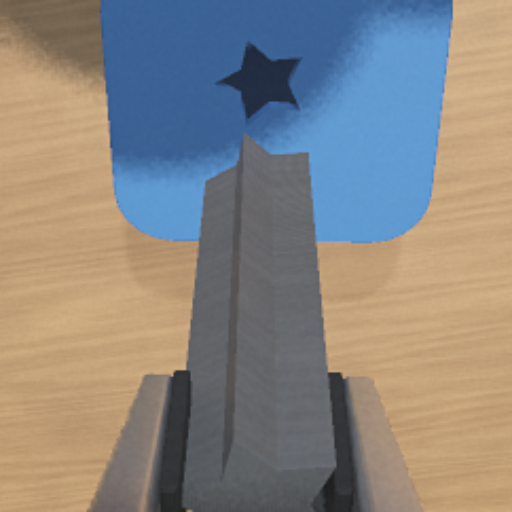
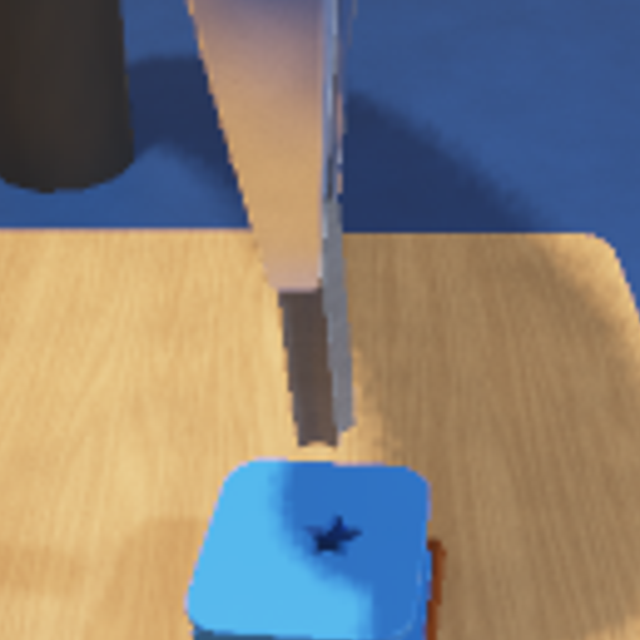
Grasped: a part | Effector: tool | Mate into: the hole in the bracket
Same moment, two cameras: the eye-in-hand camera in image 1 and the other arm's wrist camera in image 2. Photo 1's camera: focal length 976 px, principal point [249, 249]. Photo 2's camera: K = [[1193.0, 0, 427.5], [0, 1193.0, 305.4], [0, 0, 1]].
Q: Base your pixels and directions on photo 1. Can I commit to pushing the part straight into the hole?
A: Yes. It's lined up and straight, so slide it straight in.
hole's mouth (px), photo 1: [262, 84]
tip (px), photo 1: [261, 181]
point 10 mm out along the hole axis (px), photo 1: [262, 104]
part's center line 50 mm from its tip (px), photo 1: [261, 382]
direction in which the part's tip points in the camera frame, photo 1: [0.01, -0.54, 0.84]
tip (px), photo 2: [322, 430]
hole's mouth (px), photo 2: [332, 536]
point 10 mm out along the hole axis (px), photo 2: [330, 511]
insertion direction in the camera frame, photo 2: [0.01, 0.81, 0.58]
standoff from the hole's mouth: 40.4 mm
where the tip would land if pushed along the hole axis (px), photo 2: [331, 536]
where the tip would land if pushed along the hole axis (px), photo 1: [262, 85]
